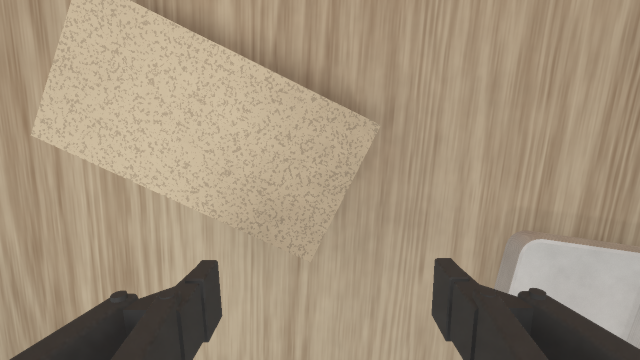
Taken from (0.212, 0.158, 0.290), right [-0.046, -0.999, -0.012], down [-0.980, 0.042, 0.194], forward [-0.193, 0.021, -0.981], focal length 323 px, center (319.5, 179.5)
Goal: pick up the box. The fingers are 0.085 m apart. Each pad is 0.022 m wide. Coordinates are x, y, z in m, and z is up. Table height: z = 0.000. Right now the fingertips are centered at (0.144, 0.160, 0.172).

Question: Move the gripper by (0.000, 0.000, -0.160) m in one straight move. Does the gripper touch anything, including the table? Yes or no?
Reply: Yes
